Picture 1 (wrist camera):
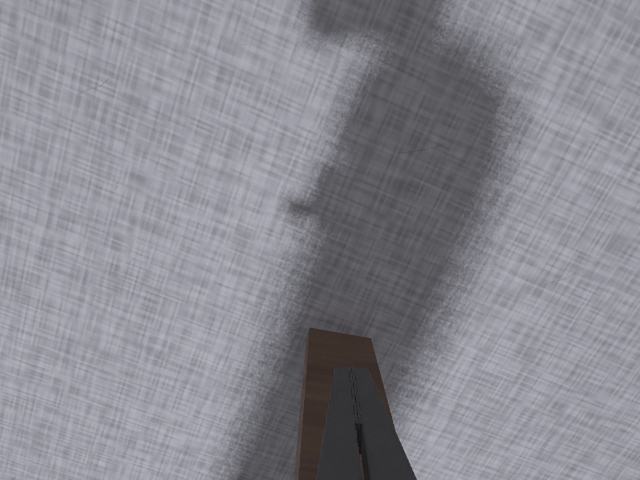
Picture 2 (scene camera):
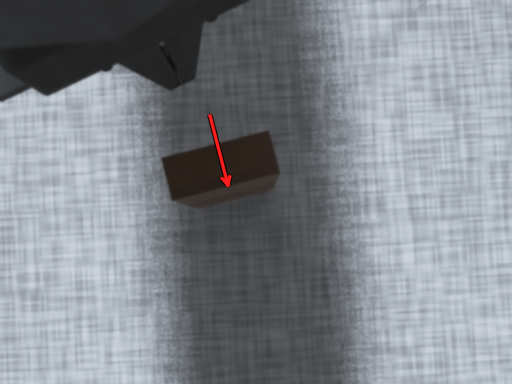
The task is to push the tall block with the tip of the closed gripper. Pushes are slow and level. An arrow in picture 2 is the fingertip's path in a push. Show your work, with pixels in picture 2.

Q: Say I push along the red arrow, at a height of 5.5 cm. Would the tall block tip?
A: Center of mass: [227, 176]
Path: [210, 115] to [227, 185]
The push is 5.5 cm up, and the edge of the base is 0.8 cm past the center of mass.
Tipping takes table friction over about 0.1, and most tables have more.
Answer: Yes.
